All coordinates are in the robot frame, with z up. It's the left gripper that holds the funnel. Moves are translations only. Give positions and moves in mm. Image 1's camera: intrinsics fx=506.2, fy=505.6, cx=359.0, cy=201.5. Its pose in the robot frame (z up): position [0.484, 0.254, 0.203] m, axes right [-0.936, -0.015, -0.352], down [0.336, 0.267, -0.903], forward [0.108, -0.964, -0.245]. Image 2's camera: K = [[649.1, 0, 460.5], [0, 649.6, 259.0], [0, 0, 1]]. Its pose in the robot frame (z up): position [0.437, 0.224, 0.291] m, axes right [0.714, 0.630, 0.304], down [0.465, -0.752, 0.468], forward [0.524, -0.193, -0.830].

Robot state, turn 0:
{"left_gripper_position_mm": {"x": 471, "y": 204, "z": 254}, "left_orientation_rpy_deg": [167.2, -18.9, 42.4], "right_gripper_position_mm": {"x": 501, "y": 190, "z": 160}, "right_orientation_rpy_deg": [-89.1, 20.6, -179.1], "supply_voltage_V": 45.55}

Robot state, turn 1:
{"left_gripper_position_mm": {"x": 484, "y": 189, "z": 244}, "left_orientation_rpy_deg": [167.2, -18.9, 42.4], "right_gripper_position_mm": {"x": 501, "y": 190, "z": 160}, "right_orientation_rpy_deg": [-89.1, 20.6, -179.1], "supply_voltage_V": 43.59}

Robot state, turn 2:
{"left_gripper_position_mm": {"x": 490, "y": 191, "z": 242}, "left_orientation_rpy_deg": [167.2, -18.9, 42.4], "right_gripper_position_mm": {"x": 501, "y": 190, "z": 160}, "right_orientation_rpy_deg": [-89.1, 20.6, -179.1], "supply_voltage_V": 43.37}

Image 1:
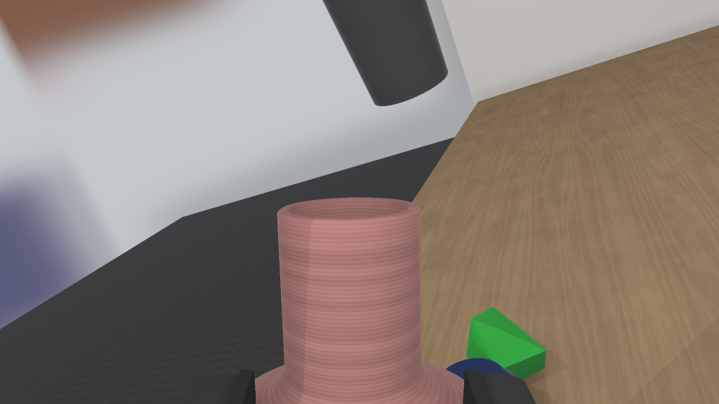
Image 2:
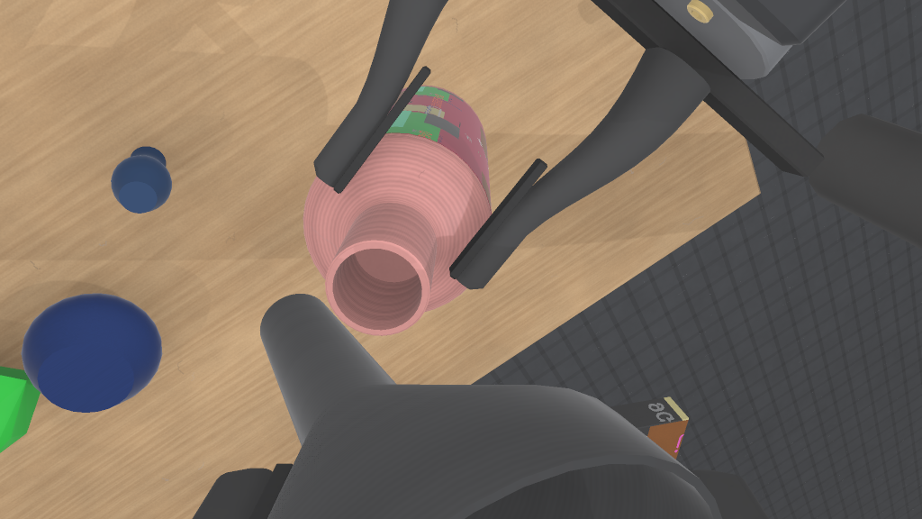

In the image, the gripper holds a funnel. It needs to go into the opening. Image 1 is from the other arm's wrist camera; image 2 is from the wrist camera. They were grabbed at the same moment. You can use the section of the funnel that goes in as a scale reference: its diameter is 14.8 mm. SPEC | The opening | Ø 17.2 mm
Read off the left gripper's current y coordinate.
191 mm
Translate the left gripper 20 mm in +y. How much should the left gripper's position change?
{"x": 0, "y": 20, "z": 0}
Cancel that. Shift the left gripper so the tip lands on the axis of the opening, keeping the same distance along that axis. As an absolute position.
{"x": 499, "y": 197, "z": 246}
